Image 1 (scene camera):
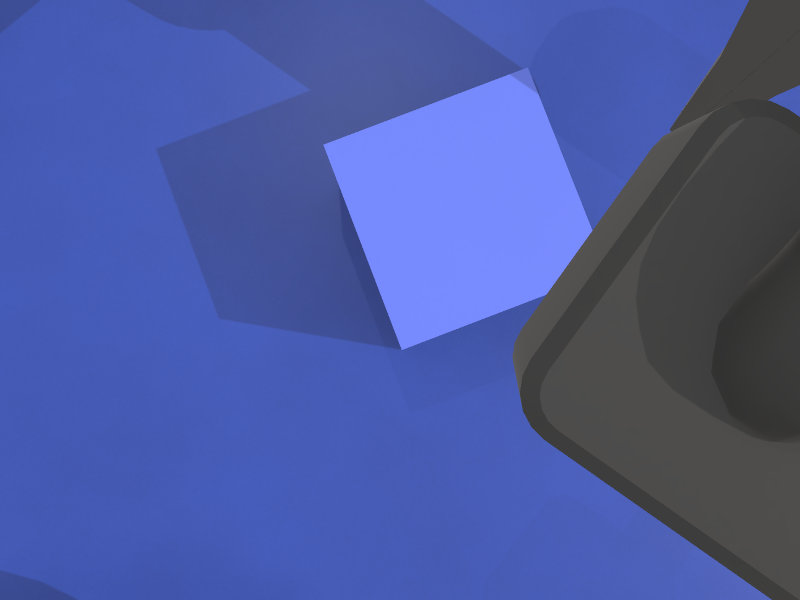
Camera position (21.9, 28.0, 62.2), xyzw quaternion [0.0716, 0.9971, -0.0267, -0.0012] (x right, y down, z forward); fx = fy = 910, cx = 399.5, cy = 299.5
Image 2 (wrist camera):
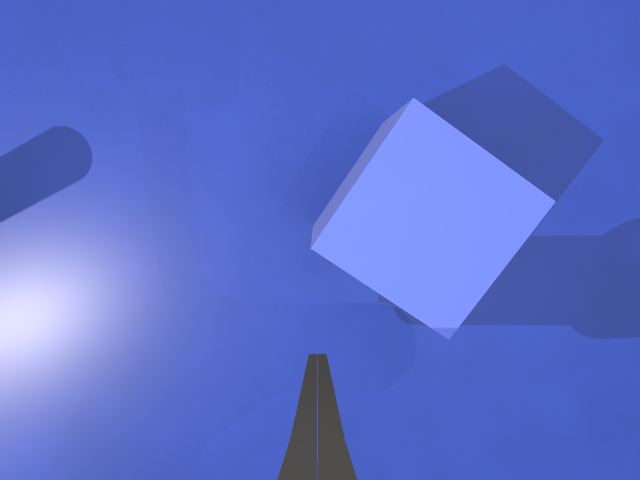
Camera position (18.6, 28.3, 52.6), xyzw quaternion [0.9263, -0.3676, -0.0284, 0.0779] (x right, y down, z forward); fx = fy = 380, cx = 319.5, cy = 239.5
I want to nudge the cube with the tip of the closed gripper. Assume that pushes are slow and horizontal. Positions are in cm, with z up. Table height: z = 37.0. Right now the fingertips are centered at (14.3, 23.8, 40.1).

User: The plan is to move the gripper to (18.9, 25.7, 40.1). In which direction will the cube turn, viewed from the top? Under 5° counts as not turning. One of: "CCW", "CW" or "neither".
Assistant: CW

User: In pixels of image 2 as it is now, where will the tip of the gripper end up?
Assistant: (378, 228)

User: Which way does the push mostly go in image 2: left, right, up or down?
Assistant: up

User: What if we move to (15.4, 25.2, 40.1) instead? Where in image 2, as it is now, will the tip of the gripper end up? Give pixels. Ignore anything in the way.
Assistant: (312, 308)

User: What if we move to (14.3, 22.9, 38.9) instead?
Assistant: (332, 357)

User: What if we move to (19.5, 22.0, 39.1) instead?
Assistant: (455, 286)

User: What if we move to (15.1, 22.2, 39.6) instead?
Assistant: (363, 366)
